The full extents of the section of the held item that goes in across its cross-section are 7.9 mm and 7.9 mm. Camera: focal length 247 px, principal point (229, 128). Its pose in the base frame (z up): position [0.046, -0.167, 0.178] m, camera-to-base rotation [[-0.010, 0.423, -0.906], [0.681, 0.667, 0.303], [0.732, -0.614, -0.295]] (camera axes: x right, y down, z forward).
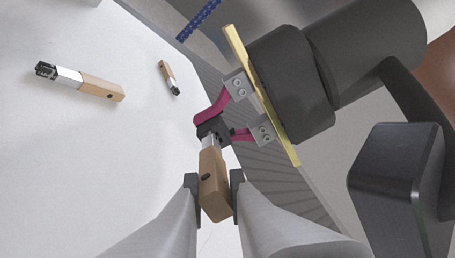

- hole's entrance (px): (214, 139)
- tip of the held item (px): (210, 136)
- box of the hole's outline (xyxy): [206, 132, 223, 146]
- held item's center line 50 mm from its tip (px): (213, 179)
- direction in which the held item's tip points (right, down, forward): [-0.10, -0.40, 0.91]
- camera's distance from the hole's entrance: 17.2 cm
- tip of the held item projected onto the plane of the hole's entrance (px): (210, 134)
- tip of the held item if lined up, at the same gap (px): (214, 141)
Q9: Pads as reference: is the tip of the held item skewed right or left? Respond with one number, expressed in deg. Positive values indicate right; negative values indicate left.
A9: 0
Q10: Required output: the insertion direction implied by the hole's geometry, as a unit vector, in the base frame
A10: [-0.99, -0.06, -0.10]
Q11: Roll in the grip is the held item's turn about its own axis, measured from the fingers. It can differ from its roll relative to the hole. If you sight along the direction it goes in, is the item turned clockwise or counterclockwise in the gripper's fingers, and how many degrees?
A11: Counterclockwise, 26 degrees
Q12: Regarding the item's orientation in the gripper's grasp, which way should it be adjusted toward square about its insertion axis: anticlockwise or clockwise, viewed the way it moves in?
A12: Clockwise
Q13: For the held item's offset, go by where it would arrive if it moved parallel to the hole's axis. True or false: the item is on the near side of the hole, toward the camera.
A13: True
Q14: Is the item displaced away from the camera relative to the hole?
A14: No
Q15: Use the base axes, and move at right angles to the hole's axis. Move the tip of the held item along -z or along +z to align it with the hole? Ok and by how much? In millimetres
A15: -z, 1.0 mm
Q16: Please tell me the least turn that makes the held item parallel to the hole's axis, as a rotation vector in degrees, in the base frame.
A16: [0, 0, 0]
